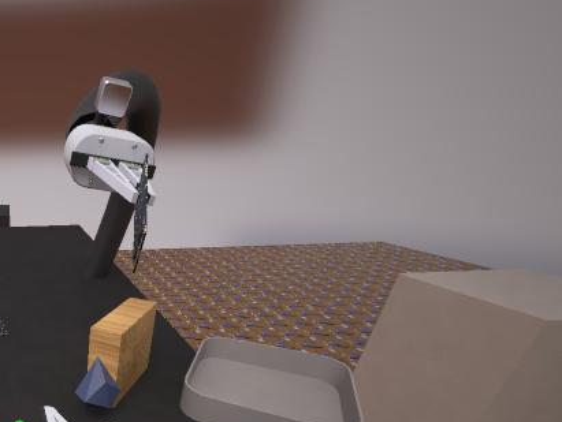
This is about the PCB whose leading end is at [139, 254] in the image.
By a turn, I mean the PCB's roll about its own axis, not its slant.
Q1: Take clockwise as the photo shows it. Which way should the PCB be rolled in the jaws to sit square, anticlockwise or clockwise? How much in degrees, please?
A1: 16 degrees clockwise
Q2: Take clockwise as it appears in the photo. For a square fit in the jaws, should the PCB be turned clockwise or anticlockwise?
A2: Clockwise
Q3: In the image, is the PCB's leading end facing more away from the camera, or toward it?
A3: Toward
